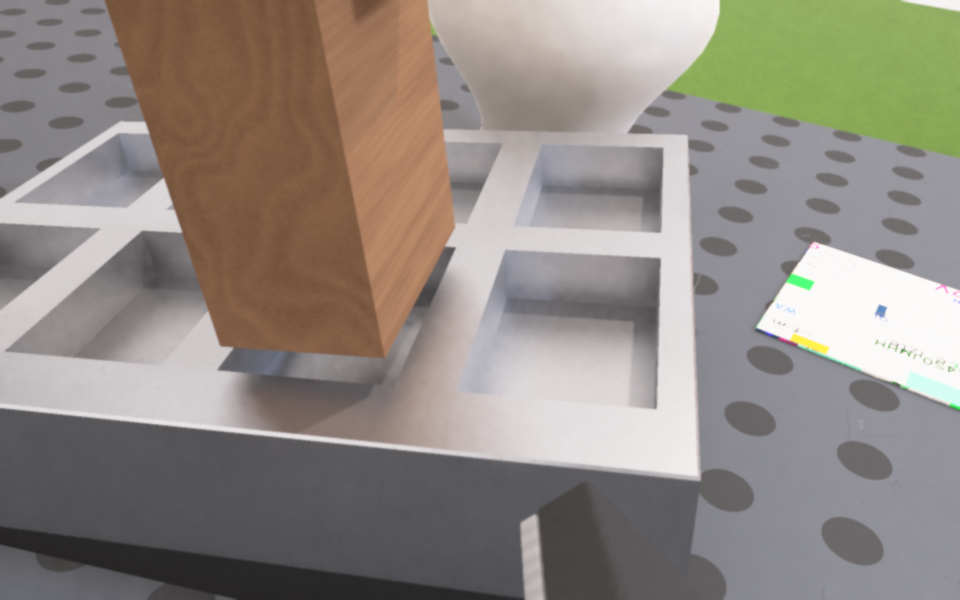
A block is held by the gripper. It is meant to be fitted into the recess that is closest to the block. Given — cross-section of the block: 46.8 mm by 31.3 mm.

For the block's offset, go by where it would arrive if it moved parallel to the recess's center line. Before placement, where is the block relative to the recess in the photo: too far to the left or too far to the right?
It's too far to the right.
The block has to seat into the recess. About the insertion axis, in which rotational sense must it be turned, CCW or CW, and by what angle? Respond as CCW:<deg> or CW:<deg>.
CCW:2
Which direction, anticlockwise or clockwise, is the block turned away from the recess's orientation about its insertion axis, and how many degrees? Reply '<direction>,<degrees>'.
clockwise,2
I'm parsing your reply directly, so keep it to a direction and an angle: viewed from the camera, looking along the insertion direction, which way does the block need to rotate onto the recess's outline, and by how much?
counterclockwise 2°
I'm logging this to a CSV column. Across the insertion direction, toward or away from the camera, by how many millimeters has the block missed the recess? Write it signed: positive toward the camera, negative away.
1
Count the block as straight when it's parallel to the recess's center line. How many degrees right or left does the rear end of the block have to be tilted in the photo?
2° right.
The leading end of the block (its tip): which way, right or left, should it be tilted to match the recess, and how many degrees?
Left, 2°
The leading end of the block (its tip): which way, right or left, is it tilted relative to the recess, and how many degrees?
Right, 2°
